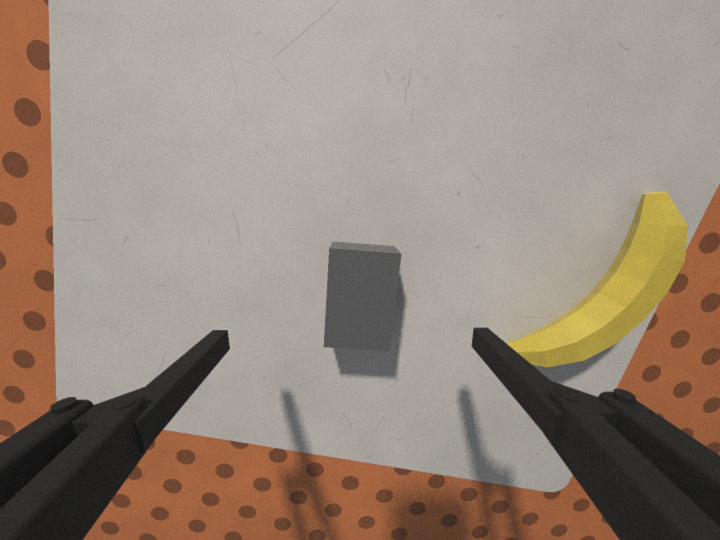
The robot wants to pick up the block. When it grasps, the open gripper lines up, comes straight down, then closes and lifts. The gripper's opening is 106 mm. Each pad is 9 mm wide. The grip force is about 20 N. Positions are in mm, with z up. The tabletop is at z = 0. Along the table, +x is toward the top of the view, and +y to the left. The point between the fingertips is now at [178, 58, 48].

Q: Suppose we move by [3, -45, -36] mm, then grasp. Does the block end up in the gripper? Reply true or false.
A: false

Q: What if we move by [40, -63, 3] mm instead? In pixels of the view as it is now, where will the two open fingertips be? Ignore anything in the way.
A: [376, 248] and [639, 247]

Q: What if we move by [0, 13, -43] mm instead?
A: [237, 304] and [419, 303]
